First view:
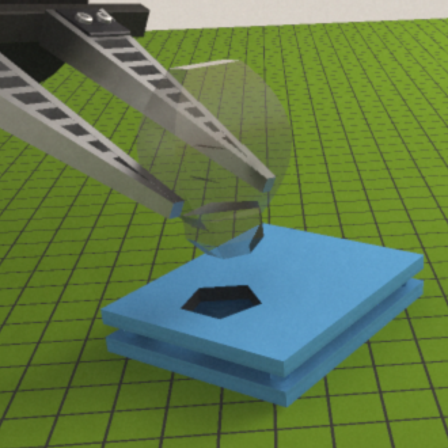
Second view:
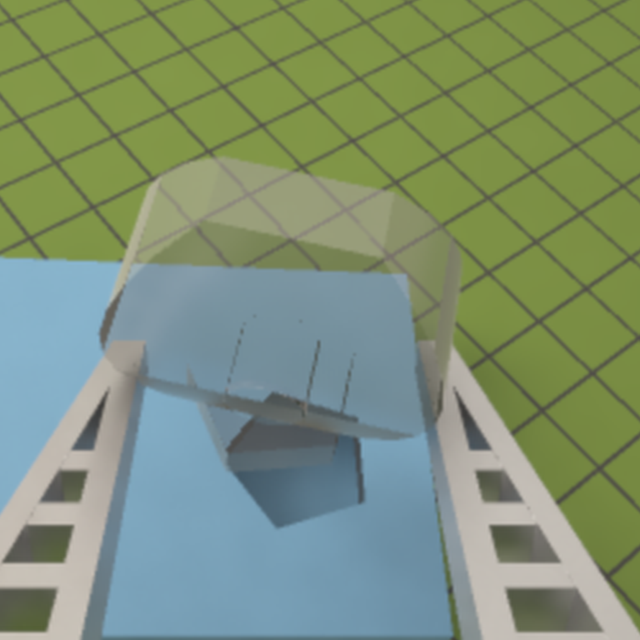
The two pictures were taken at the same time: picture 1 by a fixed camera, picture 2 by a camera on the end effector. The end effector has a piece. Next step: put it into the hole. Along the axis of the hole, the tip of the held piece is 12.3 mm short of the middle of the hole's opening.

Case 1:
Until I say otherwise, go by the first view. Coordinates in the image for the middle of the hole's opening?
x=221, y=300
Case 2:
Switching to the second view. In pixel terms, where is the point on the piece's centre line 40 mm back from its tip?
x=292, y=259
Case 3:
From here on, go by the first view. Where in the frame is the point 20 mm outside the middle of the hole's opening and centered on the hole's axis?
x=214, y=231
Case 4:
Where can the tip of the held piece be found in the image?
x=230, y=251
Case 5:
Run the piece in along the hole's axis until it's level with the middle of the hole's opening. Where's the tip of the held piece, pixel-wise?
x=234, y=292
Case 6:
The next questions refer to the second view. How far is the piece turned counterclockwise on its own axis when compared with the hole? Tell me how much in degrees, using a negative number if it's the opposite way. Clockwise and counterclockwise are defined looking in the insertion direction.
-13.2
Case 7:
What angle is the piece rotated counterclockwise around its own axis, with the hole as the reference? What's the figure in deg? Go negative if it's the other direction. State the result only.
-13.2
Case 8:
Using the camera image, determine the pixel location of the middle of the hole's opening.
x=298, y=457
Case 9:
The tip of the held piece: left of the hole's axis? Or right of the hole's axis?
Left
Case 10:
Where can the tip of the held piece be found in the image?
x=269, y=417
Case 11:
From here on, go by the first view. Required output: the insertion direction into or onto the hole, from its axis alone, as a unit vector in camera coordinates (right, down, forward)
[0.03, 0.89, 0.46]
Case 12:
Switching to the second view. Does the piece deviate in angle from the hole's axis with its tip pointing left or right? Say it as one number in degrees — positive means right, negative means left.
1.3
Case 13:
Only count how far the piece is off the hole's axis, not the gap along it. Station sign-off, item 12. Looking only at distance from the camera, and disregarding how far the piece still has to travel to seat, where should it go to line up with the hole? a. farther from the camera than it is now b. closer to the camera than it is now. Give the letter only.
a
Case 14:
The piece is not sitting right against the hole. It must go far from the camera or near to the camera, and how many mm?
Far from the camera, by 1 mm.
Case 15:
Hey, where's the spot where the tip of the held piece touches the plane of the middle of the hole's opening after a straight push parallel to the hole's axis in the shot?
x=260, y=457
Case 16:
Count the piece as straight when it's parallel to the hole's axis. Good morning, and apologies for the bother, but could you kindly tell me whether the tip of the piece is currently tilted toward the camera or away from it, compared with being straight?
Away
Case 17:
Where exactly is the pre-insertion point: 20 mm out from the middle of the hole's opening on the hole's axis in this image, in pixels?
x=318, y=390
